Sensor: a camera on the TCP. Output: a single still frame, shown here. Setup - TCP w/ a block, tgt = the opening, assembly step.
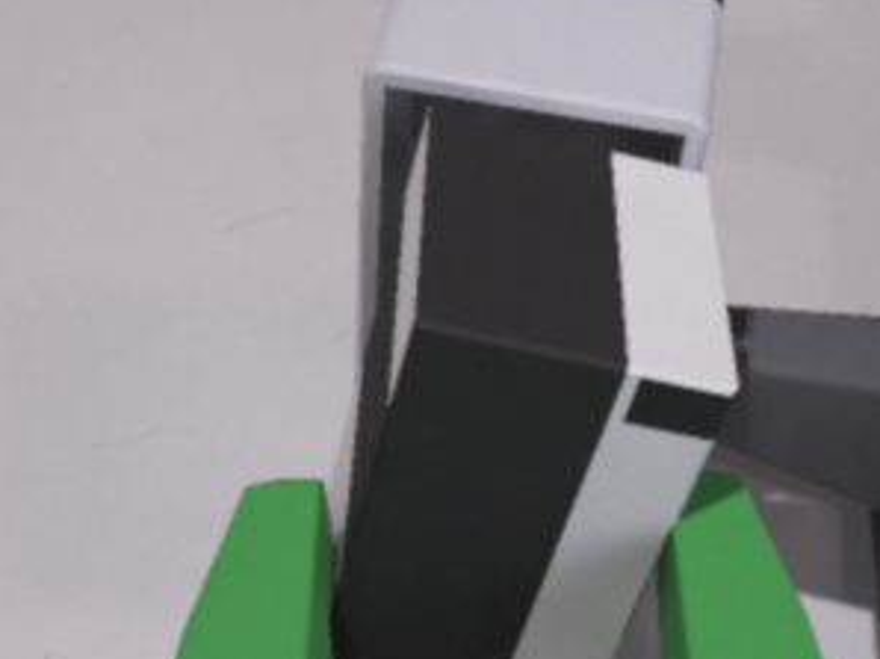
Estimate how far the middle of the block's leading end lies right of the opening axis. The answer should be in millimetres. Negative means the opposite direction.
-0.3
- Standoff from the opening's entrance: 3.5 mm
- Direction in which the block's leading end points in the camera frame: [-0.01, -0.68, 0.73]
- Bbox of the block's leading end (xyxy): [323, 104, 705, 549]
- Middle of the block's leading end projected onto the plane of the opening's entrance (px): (506, 316)
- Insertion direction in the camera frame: [0.13, -0.76, 0.64]
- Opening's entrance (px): (510, 316)

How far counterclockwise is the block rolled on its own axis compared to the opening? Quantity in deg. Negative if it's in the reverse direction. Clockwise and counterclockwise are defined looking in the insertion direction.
-9.5

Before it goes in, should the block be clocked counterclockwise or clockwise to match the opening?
counterclockwise
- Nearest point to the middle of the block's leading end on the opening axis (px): (502, 352)

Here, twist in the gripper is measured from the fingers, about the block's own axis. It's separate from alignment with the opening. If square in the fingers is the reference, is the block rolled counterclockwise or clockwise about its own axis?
Clockwise

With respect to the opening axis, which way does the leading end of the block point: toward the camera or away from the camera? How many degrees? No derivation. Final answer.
8.3 degrees away

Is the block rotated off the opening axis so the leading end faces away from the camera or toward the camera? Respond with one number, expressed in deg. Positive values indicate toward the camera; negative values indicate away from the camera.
-8.3
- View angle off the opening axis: 44.1 degrees
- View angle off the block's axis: 37.6 degrees

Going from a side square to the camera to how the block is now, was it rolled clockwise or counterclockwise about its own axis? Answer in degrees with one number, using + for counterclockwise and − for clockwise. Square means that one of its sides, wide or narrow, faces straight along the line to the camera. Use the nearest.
-14.3
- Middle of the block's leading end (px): (498, 351)

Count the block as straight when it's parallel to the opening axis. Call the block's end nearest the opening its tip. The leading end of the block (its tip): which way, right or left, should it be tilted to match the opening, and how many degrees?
Right, 6.8°
